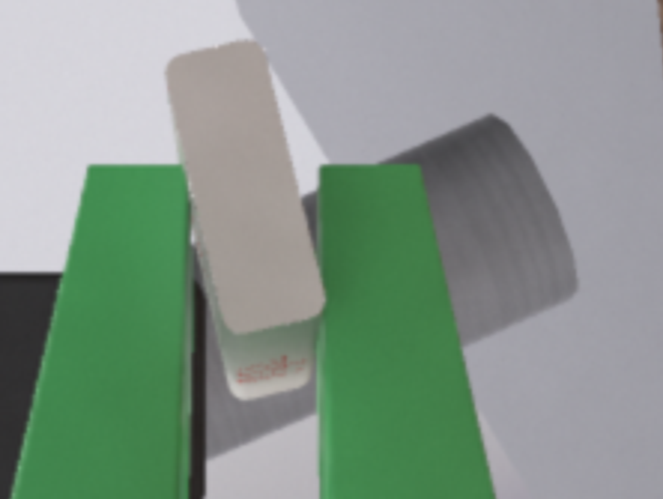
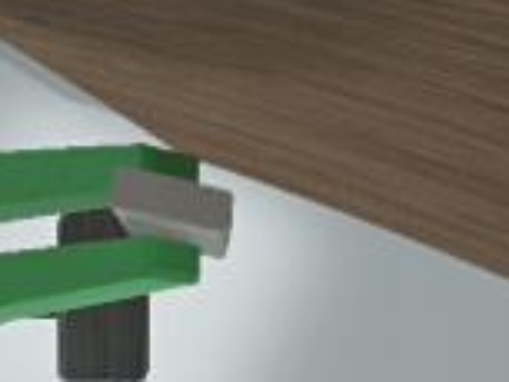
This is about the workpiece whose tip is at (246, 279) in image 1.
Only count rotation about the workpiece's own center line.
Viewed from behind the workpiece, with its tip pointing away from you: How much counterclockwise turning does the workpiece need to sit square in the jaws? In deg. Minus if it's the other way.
-13
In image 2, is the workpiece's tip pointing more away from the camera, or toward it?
Toward
